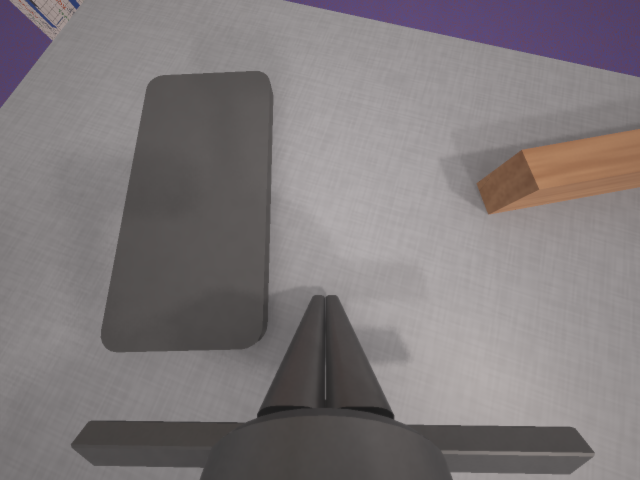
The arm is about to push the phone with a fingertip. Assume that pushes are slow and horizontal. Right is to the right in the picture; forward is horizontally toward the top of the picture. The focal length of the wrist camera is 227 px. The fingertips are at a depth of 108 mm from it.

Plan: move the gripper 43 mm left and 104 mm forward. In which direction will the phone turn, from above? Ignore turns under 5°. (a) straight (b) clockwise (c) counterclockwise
c

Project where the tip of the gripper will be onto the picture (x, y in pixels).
(251, 121)

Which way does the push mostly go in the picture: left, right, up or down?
up

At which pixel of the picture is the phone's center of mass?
(201, 194)

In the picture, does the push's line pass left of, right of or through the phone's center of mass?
Right of it

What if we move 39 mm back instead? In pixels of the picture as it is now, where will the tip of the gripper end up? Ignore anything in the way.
(325, 397)
